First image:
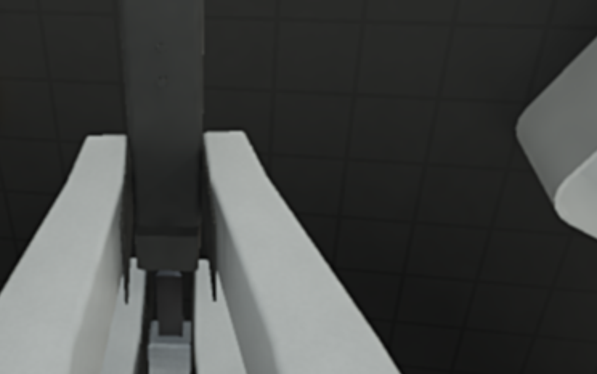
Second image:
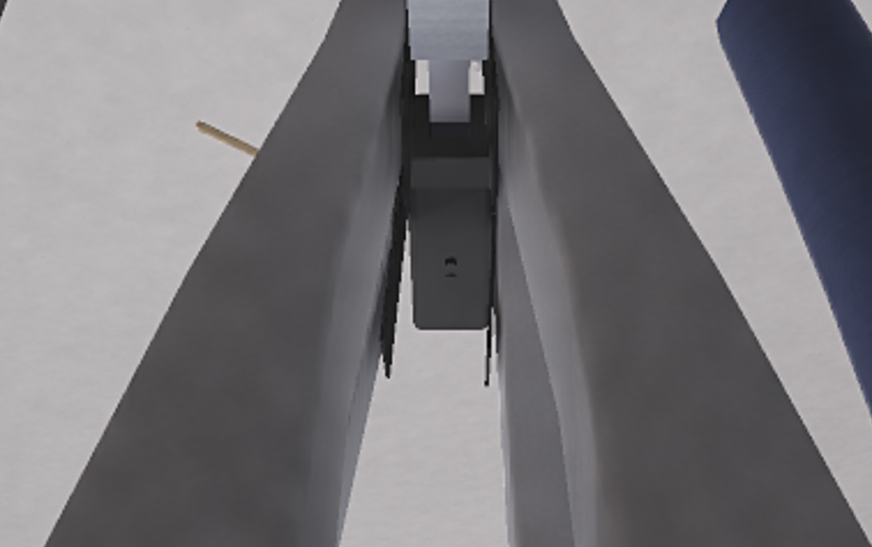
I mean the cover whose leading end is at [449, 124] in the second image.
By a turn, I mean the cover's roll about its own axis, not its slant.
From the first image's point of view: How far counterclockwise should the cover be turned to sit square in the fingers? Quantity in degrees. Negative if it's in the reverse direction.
+5
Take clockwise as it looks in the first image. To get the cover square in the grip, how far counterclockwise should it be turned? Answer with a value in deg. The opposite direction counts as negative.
+5
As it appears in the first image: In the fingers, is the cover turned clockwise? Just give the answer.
Yes
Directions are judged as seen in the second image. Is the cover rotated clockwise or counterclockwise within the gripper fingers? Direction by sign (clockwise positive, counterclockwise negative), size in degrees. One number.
-5
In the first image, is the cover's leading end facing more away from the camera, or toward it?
Away
